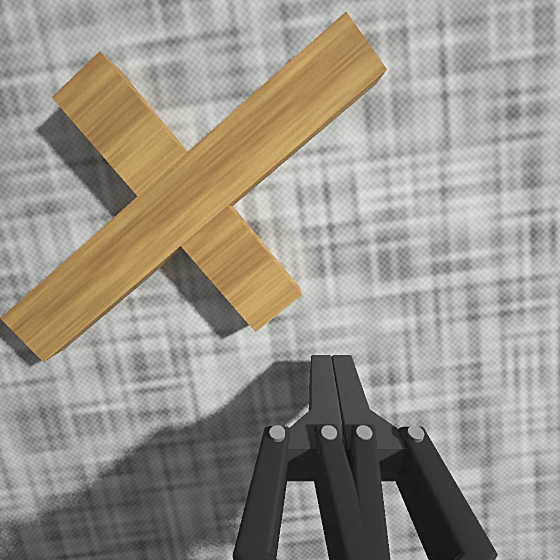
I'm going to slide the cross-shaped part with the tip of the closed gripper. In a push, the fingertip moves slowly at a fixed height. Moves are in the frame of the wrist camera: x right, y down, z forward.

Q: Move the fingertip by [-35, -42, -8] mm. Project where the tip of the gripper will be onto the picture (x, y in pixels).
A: [237, 260]

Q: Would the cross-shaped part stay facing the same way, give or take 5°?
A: Yes
